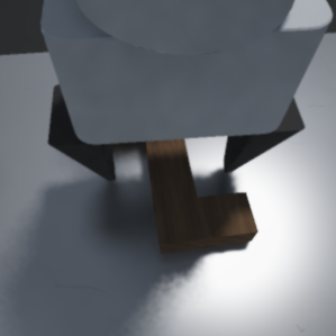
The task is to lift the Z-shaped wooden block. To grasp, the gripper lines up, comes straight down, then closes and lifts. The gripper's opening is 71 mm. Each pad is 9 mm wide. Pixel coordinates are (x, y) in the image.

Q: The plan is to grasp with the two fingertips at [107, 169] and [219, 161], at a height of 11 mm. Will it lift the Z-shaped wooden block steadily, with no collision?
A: Yes
